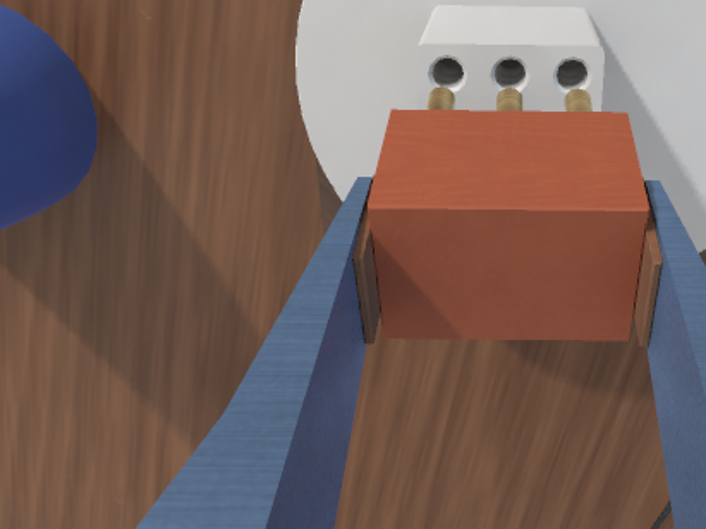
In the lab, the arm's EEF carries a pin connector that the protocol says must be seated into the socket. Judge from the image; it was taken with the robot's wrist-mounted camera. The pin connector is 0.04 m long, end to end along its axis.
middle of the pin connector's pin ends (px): (509, 128)
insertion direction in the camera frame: [0.00, -0.42, 0.91]
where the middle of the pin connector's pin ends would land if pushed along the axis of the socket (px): (509, 105)
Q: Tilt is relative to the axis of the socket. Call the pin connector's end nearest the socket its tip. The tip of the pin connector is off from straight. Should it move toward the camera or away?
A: away
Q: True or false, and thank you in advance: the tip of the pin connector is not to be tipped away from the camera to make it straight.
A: False
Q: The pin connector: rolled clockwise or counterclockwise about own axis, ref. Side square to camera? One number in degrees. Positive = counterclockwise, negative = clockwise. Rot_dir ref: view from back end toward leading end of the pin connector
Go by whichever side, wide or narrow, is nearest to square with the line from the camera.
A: 0
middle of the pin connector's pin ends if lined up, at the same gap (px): (509, 127)
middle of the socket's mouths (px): (509, 104)
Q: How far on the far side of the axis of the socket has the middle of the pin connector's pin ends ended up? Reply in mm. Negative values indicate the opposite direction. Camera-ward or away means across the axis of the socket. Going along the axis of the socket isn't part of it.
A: +0.2
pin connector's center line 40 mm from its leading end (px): (507, 278)
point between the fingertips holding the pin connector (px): (508, 216)
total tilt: 11°
